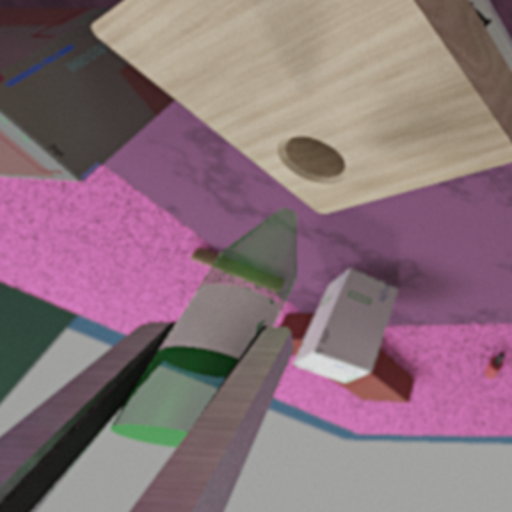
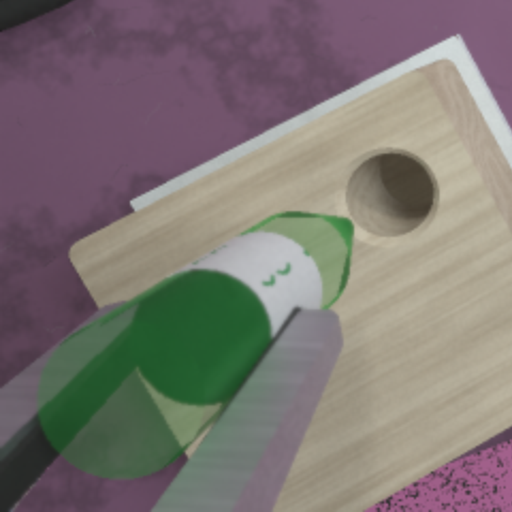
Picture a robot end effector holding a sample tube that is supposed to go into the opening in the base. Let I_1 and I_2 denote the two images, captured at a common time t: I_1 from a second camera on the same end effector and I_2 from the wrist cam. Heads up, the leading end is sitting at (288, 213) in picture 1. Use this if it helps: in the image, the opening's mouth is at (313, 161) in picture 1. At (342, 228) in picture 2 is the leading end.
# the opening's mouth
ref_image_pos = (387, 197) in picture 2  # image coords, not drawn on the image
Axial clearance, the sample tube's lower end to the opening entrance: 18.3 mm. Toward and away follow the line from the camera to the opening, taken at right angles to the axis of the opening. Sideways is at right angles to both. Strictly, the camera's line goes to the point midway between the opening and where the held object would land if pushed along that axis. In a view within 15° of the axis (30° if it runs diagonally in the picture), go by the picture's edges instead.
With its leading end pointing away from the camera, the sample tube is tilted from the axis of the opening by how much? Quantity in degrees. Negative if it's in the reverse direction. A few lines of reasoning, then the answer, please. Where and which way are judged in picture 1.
Leading end at (288, 213)
30 mm back along its center line: (224, 330)
If it were straight, that would be at (216, 330)
The difference has a component of 2.1 px nearer to the camera
At about 1.51 px/mm, that's 2.1 / 1.51 = 1.4 mm
Its back end leans asin(1.4 / 30) = 3° that way, so its leading end points further from the camera
Answer: +3
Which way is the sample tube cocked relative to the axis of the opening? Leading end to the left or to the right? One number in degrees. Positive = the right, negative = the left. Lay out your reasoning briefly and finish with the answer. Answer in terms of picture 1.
Leading end at (288, 213)
30 mm back along its center line: (224, 330)
If it were straight, that would be at (216, 330)
The difference has a component of 7.3 px to the right
At about 5.19 px/mm, that's 7.3 / 5.19 = 1.4 mm
Its back end leans asin(1.4 / 30) = 3° that way, so its leading end points to the left
Answer: -3
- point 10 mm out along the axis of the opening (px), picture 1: (296, 187)
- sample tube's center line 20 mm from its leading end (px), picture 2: (277, 278)
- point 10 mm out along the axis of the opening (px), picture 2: (369, 213)
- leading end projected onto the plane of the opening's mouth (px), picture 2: (378, 196)
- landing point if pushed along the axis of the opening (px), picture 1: (319, 162)
